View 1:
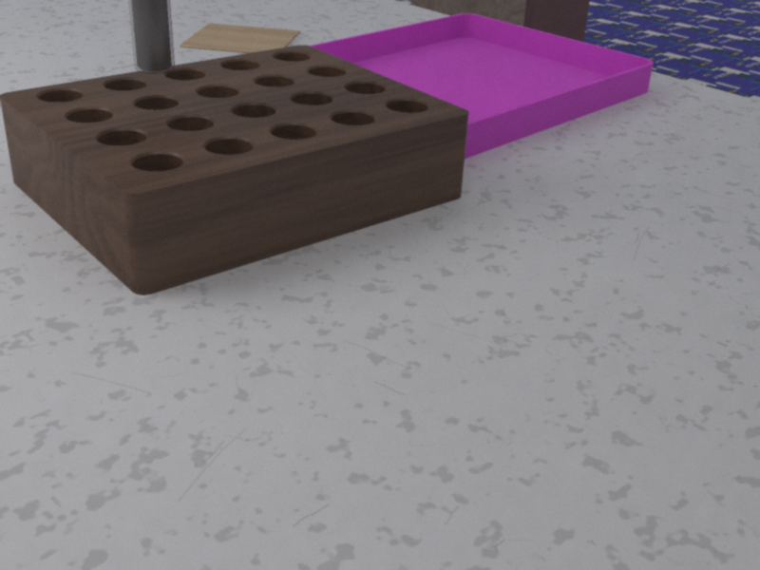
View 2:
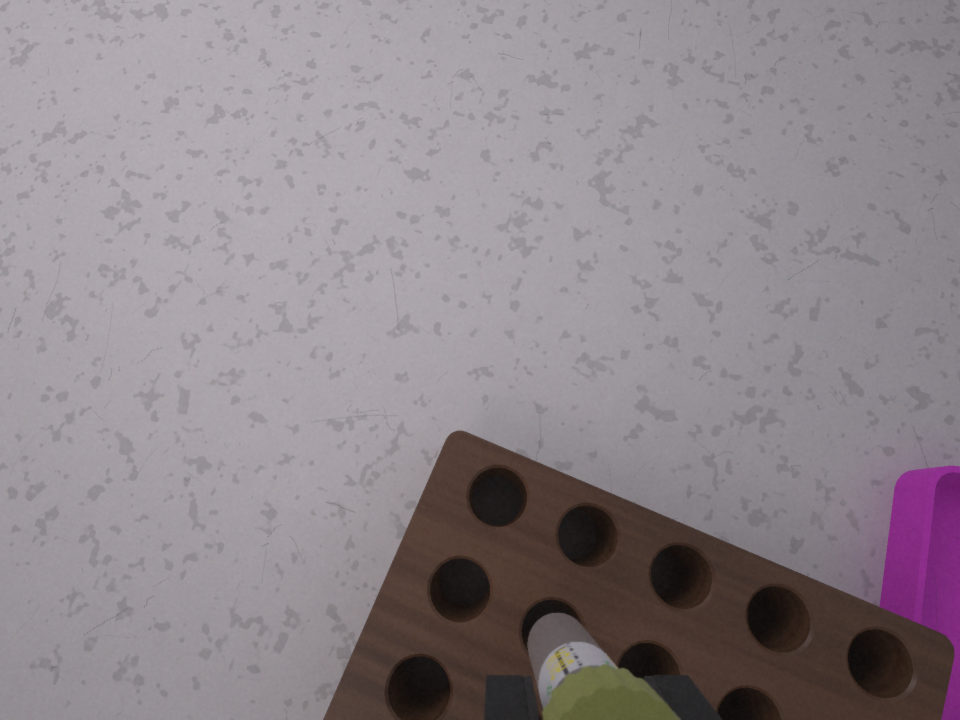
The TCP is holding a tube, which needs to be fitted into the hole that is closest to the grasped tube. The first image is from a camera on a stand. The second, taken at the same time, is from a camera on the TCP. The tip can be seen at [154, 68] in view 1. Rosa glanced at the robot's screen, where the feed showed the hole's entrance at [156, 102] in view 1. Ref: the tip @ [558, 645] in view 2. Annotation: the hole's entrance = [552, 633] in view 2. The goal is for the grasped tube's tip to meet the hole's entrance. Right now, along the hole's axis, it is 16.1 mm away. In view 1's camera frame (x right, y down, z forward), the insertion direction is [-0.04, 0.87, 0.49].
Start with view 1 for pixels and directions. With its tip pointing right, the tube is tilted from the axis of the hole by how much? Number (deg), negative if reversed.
0.2
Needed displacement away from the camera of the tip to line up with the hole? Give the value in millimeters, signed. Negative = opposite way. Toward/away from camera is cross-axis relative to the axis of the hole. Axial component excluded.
0
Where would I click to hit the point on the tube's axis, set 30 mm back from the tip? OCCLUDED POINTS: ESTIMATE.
[149, 2]
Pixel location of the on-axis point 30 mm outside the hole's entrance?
[151, 38]
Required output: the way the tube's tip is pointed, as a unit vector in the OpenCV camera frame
[-0.04, 0.87, 0.49]
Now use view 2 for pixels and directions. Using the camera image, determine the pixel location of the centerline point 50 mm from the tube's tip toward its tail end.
[582, 691]
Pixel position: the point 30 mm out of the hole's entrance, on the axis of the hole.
[563, 653]
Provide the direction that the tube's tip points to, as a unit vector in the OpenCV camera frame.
[0.03, 0.26, 0.97]
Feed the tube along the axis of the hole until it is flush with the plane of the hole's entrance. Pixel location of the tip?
[552, 634]
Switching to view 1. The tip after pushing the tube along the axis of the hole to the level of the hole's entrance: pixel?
[157, 102]
